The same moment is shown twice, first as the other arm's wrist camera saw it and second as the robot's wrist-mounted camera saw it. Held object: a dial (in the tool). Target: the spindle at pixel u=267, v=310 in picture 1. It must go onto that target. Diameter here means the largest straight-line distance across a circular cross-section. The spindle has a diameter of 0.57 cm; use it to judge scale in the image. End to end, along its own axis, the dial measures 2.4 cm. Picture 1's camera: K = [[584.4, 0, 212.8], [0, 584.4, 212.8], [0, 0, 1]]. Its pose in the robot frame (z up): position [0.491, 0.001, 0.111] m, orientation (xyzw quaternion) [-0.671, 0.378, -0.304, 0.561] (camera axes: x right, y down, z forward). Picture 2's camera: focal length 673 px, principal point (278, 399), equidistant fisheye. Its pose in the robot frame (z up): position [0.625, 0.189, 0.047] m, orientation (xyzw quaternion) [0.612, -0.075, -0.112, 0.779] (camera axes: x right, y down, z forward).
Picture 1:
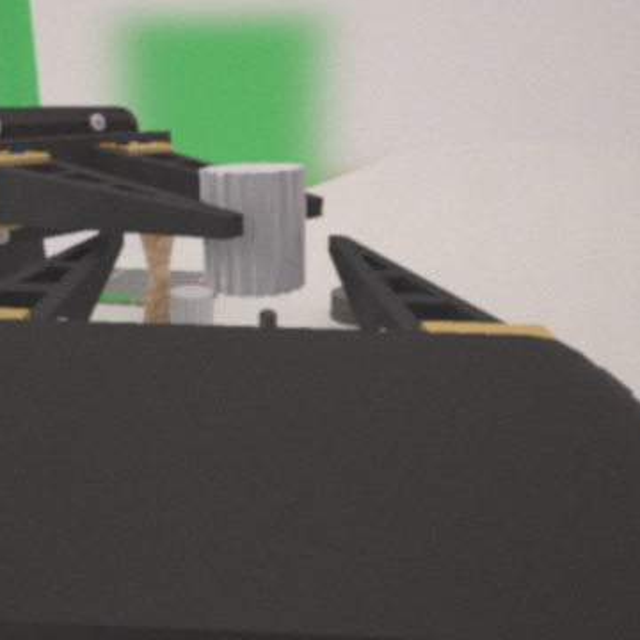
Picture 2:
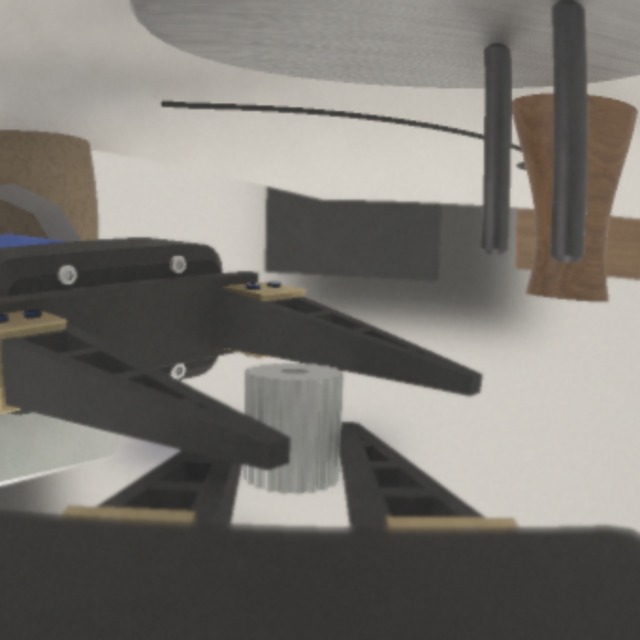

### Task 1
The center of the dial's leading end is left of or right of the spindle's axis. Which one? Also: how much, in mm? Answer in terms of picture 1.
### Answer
3.1 mm left
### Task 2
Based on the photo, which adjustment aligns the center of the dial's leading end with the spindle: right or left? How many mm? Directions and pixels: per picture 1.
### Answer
3.1 mm right
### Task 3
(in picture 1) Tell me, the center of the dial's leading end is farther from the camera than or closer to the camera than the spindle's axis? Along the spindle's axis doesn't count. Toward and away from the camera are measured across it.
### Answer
closer
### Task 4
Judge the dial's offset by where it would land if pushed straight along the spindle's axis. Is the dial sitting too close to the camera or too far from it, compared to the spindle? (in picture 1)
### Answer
Too close
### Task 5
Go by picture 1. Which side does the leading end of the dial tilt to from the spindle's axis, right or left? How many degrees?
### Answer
1 deg right
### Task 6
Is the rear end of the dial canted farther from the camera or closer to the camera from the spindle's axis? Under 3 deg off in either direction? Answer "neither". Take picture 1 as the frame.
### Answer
neither
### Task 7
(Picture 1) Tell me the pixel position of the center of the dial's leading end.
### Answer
(255, 282)
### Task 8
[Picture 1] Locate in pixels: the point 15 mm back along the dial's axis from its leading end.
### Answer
(253, 210)
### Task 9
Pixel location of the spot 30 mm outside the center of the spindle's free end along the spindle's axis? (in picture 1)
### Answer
(267, 214)
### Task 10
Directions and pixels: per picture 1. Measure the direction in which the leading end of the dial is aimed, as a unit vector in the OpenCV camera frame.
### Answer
[0.03, 0.99, 0.17]
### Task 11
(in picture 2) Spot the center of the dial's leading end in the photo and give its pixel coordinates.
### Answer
(294, 371)
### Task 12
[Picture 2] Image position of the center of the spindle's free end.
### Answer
(566, 262)
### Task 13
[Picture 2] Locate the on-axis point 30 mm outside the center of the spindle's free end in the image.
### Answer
(549, 440)
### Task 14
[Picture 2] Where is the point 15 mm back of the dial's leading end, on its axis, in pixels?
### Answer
(292, 440)
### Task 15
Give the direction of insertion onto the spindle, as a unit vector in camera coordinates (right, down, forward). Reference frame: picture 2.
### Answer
[0.02, -0.97, -0.24]
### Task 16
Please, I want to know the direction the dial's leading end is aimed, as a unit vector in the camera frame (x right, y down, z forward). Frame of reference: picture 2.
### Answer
[0.02, -0.98, -0.21]
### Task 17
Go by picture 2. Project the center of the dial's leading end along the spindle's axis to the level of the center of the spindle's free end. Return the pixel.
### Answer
(297, 244)
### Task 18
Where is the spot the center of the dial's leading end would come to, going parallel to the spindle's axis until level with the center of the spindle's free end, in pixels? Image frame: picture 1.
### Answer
(255, 401)
